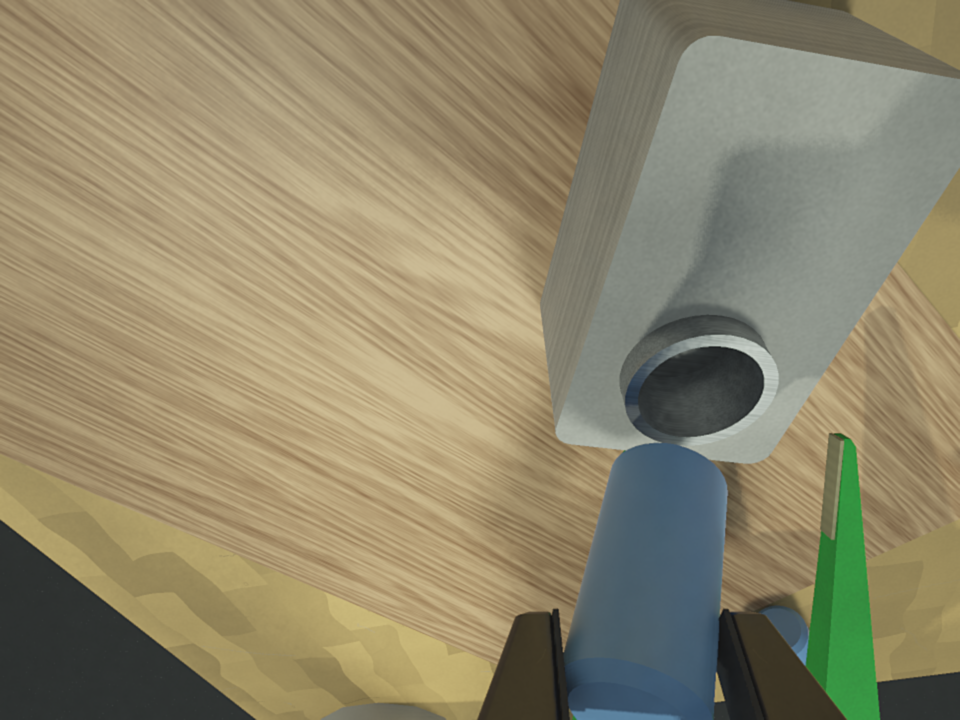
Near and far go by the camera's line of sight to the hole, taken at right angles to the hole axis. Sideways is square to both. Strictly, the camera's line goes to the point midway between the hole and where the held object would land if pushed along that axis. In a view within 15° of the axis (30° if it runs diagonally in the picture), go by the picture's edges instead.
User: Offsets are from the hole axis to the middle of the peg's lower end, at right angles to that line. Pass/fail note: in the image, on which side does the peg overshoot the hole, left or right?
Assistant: Left

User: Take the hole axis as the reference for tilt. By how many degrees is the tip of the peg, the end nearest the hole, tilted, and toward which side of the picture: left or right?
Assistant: 17° to the right

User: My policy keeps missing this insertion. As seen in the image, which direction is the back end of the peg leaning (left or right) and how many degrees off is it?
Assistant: Left, 17 degrees

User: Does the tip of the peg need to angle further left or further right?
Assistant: Further left

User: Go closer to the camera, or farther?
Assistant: Closer.

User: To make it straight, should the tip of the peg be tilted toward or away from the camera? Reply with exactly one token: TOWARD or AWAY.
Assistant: TOWARD

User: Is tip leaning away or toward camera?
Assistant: away
